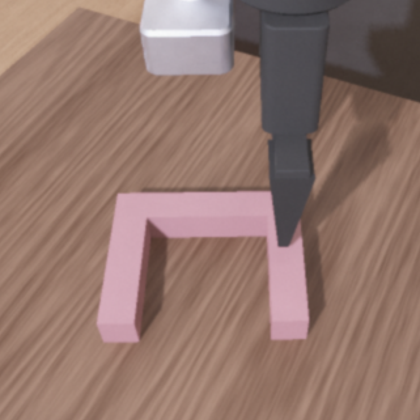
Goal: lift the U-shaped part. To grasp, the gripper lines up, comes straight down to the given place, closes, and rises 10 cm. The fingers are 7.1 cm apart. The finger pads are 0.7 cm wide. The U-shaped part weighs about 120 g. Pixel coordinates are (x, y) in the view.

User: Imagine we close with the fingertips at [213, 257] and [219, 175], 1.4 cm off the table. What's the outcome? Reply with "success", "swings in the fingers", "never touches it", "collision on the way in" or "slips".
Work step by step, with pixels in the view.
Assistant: Way in: clear.
The fingers overlap it by 0.8 cm from their tips.
Width at the pads: 2.1 cm
Once gripped, the pads press on it head-on.
Weight: about 120 g
Center of mass: [207, 248], 2.9 cm horizontally from the middle of where it's gripped
The pads can hold that.
Answer: success
